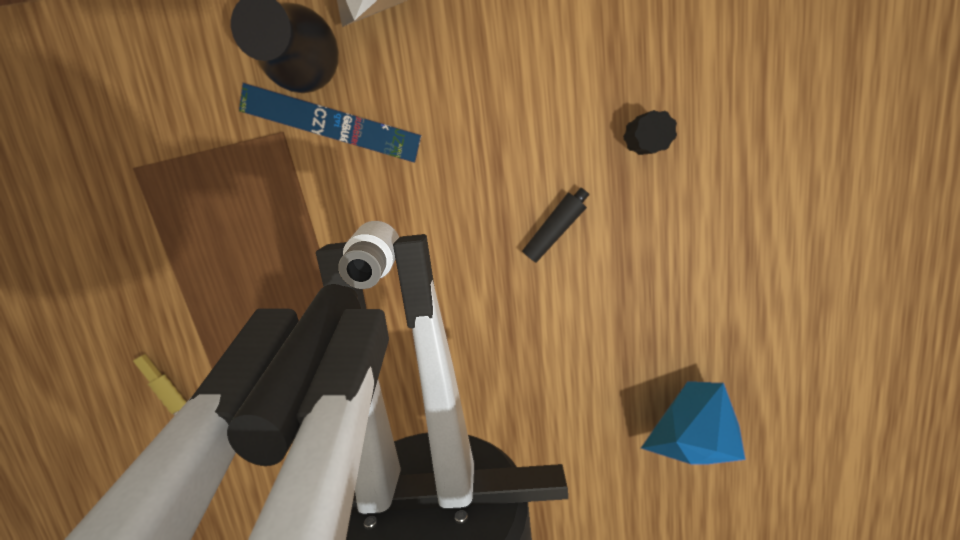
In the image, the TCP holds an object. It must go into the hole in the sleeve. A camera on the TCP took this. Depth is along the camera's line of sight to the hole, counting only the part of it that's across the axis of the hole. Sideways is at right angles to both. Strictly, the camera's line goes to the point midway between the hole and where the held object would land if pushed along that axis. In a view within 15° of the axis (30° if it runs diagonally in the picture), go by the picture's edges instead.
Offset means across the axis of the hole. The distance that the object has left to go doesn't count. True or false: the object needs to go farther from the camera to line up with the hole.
False
